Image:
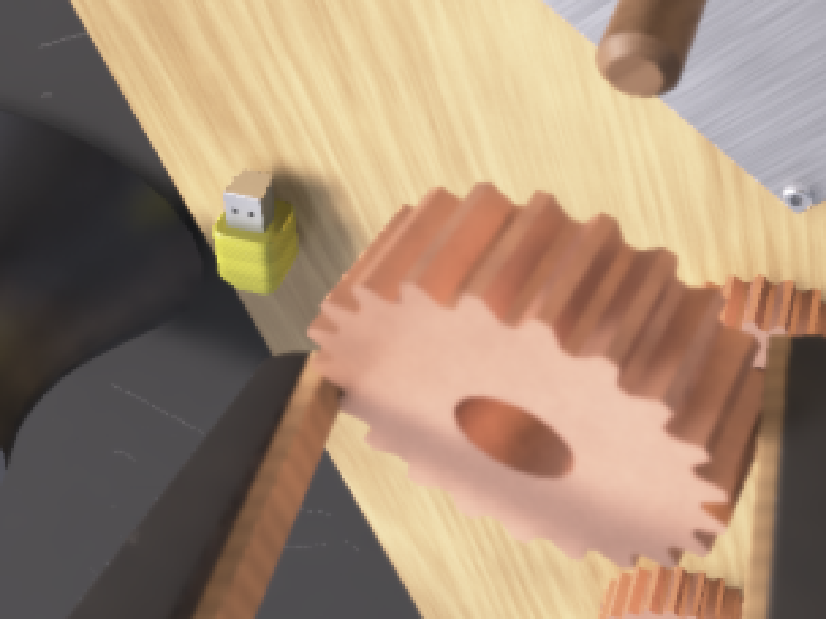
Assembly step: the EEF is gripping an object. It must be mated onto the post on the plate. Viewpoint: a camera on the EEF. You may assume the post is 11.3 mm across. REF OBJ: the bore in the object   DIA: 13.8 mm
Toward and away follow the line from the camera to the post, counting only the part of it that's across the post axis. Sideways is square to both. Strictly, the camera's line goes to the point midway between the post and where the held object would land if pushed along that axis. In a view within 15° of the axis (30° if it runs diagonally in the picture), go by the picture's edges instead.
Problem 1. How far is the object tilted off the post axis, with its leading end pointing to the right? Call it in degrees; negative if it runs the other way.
10.9

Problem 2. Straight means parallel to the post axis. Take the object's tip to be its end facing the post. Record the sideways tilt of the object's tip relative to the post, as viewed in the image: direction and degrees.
Right, 10.9°

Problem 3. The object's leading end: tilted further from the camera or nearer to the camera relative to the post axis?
Nearer

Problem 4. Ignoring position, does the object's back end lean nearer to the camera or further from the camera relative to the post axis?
Further

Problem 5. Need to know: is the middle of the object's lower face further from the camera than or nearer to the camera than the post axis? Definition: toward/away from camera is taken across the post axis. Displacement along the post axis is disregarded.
Further

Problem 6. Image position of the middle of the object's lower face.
(575, 333)

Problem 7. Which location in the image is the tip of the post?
(634, 76)

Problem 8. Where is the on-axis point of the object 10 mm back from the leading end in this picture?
(527, 415)

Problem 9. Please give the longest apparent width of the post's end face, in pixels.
58 px

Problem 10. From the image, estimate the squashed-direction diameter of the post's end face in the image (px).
40 px

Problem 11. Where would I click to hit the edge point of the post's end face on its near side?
(641, 57)

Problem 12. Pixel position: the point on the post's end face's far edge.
(627, 95)

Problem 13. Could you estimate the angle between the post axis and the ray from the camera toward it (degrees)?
46.9°

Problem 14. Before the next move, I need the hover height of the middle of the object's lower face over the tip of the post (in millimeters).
29.4 mm

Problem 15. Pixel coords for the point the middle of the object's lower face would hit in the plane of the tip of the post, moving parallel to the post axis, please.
(645, 136)

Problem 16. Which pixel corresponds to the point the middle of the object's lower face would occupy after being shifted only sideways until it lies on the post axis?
(559, 271)

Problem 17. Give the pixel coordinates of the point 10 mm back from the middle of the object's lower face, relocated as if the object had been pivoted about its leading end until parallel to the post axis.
(545, 418)
